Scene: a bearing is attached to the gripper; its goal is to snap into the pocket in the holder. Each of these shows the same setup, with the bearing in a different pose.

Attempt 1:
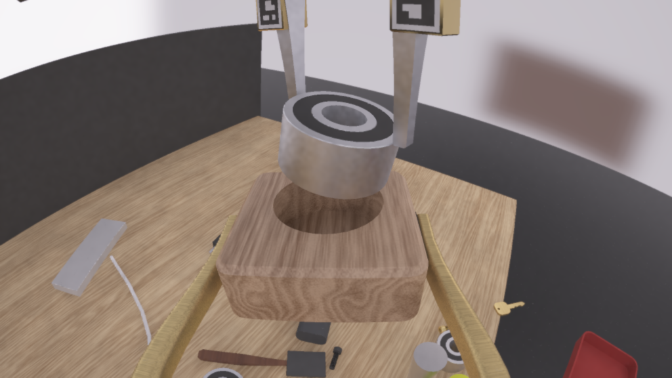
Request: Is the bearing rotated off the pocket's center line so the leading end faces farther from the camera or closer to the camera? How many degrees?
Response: 8° farther
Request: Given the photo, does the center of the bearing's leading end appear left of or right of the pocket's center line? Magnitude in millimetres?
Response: 3.2 mm right
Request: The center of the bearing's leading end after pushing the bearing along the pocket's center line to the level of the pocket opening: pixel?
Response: (335, 195)

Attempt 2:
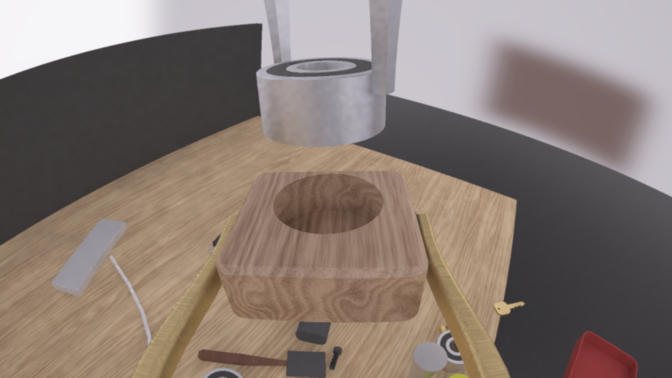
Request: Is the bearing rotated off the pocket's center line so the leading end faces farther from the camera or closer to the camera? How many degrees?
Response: 0°
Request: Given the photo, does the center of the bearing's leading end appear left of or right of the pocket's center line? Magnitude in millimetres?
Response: 0.0 mm
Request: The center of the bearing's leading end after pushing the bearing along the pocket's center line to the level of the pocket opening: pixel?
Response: (328, 199)

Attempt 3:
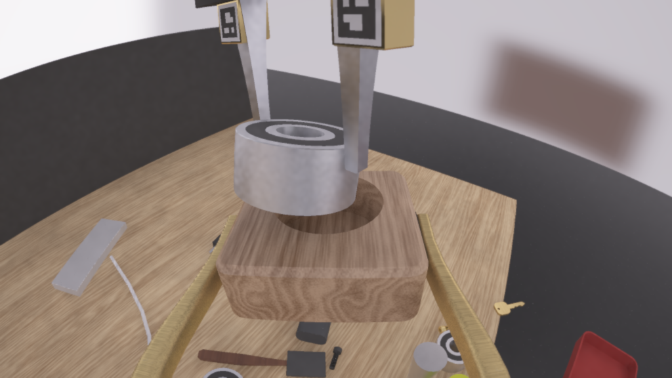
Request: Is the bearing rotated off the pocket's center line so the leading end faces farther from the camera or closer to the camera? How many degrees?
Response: 8° closer
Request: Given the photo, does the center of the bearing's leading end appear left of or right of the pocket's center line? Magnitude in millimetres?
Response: 12.6 mm left
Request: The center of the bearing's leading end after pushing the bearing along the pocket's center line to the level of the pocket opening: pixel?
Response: (298, 216)

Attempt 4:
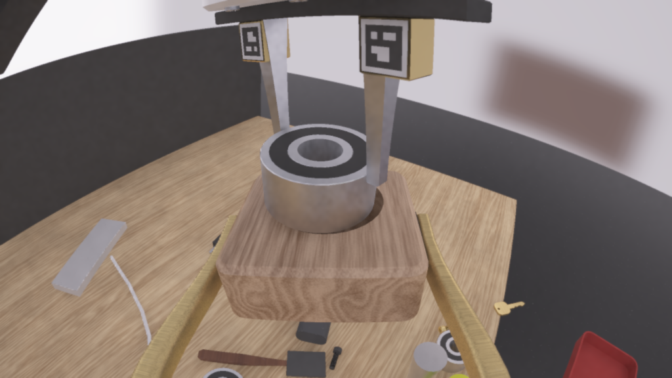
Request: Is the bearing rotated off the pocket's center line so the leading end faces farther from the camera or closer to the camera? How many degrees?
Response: 6° farther
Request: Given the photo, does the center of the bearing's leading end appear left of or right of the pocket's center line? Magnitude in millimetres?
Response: 3.5 mm left
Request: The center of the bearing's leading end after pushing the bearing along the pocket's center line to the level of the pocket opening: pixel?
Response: (319, 201)

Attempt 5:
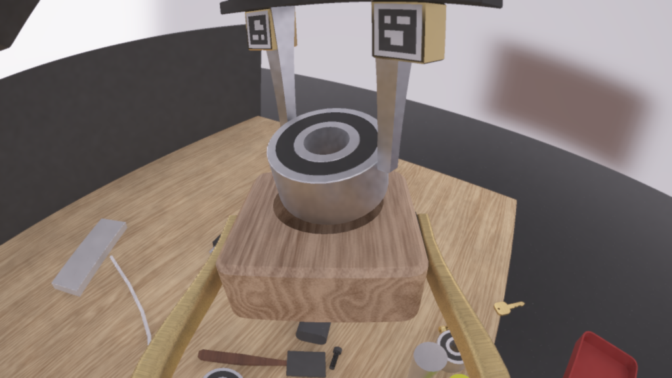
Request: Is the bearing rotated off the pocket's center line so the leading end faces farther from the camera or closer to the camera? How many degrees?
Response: 14° farther
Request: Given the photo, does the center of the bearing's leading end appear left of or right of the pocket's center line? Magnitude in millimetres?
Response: 2.4 mm right
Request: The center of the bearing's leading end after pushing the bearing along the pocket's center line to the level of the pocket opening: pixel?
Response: (333, 196)

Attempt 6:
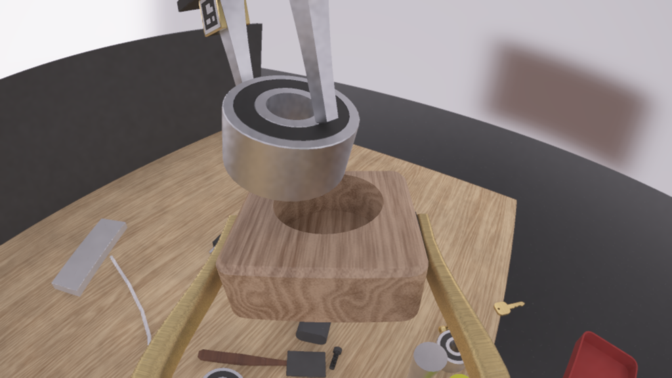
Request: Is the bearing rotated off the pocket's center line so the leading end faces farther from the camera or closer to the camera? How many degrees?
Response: 15° farther
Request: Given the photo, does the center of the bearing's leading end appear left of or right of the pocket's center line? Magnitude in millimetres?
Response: 15.3 mm left
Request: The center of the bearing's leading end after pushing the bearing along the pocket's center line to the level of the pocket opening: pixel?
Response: (291, 210)

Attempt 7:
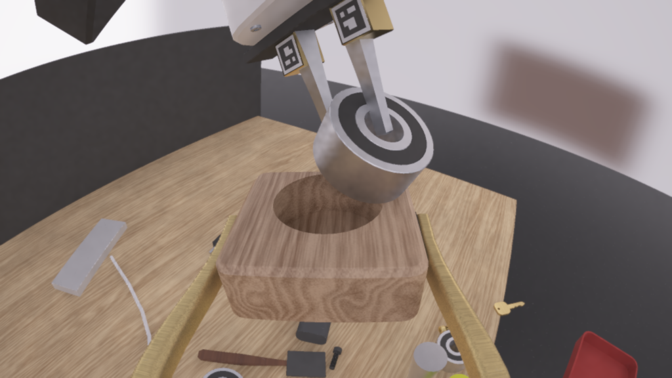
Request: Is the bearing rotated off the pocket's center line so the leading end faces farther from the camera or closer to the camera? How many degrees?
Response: 24° farther
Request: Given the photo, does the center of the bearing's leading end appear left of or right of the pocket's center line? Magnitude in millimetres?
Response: 15.3 mm right
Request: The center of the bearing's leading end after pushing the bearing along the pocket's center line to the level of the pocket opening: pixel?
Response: (362, 183)

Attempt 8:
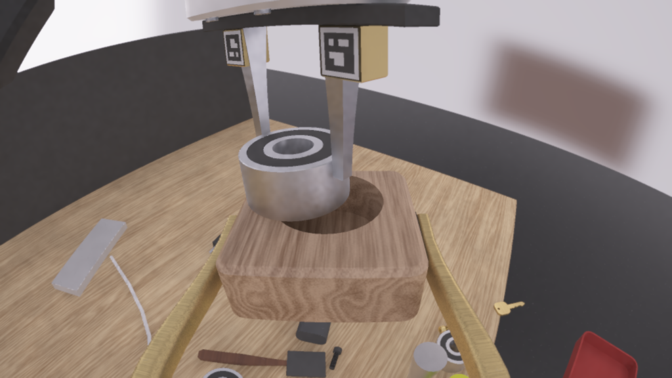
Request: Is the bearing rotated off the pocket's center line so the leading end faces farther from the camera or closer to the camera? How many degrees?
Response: 0°
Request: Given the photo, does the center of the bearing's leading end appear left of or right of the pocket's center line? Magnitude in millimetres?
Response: 12.5 mm left
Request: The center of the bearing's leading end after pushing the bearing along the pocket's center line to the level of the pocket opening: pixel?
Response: (298, 191)
